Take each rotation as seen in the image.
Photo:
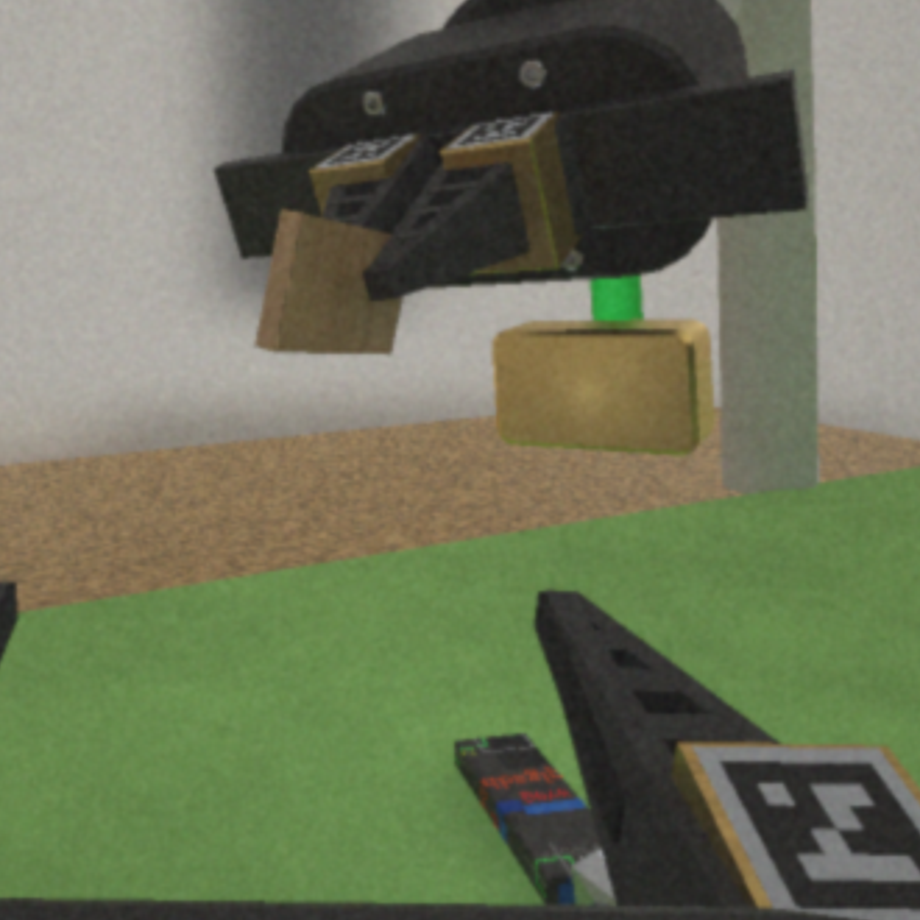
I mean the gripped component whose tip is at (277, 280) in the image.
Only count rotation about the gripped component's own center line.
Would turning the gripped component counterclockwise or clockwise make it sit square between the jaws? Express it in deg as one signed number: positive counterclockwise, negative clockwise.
14
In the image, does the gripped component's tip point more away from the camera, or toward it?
Toward
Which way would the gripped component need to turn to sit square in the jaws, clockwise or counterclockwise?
Counterclockwise
